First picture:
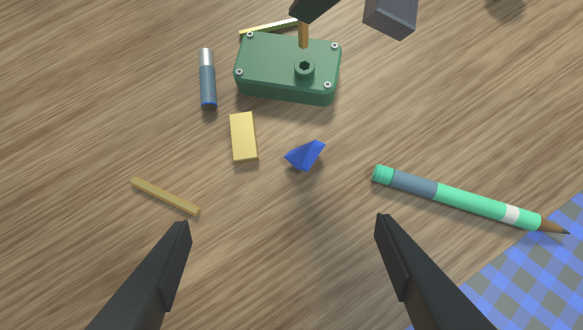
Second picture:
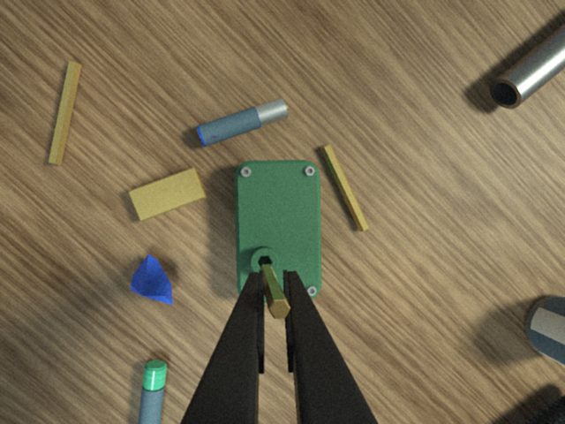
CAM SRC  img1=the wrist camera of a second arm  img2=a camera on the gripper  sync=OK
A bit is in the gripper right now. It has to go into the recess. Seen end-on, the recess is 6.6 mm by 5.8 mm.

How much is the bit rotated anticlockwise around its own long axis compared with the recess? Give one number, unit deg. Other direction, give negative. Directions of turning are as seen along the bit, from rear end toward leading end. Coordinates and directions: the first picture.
+0.4
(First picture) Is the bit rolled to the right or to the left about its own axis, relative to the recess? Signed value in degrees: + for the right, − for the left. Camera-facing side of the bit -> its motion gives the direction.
+0.4
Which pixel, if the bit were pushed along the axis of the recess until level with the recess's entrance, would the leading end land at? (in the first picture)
x=303, y=66
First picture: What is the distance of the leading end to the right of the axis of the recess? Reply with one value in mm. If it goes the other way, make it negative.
-1
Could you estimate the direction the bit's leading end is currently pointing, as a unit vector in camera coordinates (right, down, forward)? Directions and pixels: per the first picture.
[0.04, 0.33, 0.94]
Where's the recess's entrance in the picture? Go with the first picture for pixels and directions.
x=304, y=65
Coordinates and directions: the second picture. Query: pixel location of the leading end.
x=266, y=270
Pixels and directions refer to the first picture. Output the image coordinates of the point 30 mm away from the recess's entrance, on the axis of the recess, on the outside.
x=304, y=30
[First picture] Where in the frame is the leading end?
x=303, y=45
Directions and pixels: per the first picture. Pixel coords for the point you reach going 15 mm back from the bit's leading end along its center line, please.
x=303, y=25
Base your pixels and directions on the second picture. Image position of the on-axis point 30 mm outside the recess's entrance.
x=269, y=278
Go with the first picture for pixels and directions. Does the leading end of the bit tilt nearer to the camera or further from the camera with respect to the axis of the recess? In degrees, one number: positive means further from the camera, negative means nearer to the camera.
-0.6
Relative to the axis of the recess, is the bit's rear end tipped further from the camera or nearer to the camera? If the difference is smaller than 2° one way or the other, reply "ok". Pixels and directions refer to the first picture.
ok
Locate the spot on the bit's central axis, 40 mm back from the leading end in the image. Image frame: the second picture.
x=276, y=300
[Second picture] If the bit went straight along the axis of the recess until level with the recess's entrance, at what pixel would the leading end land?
x=263, y=261
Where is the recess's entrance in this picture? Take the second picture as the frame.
x=264, y=262
